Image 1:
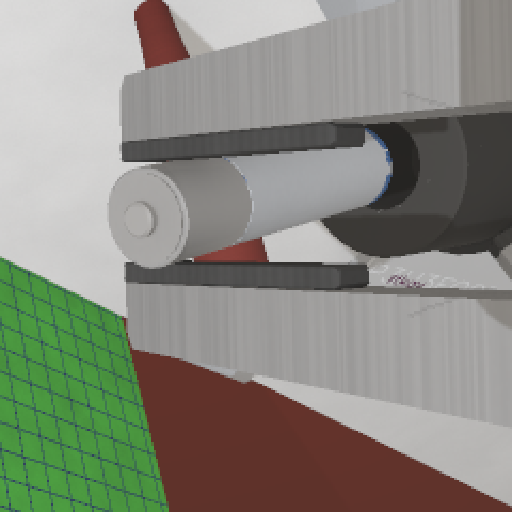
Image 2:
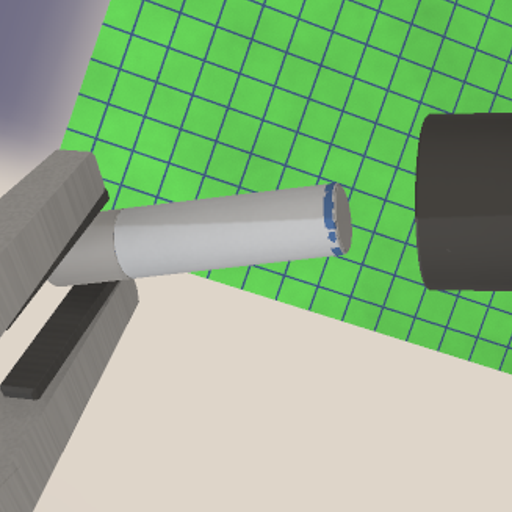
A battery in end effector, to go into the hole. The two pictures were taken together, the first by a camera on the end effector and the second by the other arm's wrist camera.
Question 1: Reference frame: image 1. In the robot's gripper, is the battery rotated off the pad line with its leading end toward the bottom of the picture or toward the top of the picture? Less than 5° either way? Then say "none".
up
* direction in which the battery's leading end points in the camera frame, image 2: [0.99, -0.12, -0.08]
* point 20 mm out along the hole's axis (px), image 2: (296, 201)
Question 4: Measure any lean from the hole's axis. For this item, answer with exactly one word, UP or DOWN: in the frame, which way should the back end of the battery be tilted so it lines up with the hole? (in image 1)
UP
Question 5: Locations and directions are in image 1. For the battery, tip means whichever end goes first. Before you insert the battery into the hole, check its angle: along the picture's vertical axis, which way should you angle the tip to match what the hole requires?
Down
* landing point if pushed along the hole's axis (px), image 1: (405, 161)
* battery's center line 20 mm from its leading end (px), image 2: (210, 233)
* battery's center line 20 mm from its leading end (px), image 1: (271, 186)
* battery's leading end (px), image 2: (344, 218)
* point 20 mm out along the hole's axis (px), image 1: (291, 171)
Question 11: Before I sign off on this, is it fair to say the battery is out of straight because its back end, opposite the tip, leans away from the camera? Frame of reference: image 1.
No
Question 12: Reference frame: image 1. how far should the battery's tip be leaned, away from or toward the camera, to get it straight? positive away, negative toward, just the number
-4.8°
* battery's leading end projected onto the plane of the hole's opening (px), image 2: (425, 218)
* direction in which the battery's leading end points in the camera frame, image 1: [0.67, -0.15, 0.73]
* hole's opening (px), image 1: (379, 164)
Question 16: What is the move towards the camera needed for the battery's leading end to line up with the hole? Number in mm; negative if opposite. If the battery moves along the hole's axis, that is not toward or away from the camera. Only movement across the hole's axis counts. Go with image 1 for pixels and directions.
-4.2
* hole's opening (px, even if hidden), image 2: (428, 201)
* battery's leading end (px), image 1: (355, 165)
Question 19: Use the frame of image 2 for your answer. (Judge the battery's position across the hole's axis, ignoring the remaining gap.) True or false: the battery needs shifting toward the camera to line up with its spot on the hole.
False
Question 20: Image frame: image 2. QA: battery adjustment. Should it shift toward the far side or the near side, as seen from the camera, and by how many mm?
Far side, 3.4 mm
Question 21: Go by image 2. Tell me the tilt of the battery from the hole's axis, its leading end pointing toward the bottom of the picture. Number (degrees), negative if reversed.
-6.7
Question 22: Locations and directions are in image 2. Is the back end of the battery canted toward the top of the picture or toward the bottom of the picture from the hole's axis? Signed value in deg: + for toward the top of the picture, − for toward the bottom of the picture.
-6.7
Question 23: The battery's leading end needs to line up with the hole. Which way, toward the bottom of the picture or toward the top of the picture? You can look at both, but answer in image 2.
up
